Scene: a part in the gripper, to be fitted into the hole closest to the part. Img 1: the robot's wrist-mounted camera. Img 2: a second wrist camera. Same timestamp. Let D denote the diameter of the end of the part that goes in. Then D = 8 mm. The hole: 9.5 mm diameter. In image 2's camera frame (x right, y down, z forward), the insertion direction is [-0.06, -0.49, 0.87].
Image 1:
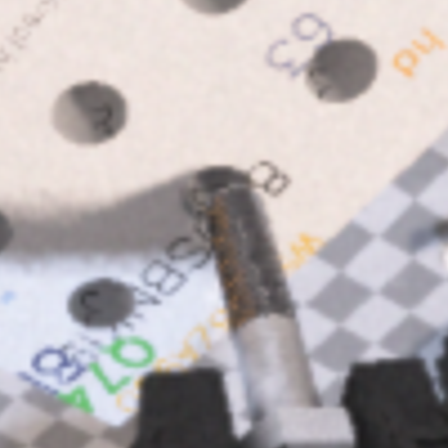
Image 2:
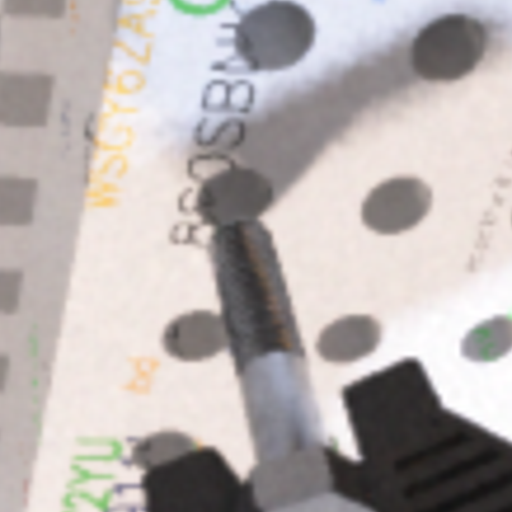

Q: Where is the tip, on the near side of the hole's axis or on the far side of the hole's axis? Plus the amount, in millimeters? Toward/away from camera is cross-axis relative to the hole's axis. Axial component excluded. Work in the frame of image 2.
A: Far side, 2.1 mm

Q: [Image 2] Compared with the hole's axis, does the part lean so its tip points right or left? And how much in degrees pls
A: 0 deg

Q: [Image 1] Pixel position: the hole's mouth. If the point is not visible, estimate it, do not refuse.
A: (217, 194)

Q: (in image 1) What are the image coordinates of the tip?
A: (234, 208)

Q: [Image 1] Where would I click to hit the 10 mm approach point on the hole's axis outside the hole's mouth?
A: (229, 244)

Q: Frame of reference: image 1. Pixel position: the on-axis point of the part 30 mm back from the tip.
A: (278, 384)

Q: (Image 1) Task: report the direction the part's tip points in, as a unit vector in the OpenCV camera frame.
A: [-0.05, -0.48, 0.88]

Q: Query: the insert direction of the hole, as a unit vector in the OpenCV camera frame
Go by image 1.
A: [-0.05, -0.45, 0.89]

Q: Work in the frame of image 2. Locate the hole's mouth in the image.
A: (233, 198)

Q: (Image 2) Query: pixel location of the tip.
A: (239, 241)

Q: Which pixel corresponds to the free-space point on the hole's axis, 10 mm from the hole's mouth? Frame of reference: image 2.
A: (248, 252)

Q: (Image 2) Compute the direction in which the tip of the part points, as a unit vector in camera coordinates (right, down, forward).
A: [-0.05, -0.48, 0.88]

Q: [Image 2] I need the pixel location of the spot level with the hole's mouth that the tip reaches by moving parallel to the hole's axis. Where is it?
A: (231, 212)

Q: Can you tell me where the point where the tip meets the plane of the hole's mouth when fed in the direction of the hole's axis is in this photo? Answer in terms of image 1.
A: (227, 182)
